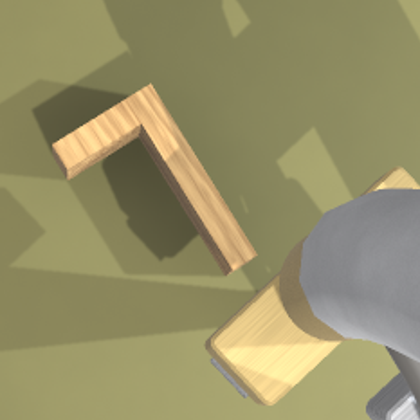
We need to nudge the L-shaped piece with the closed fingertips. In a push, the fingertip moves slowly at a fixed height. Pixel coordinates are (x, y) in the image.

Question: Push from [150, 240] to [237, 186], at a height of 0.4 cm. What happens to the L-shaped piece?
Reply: It slides, and turns counterclockwise by about 40° (seen from above).
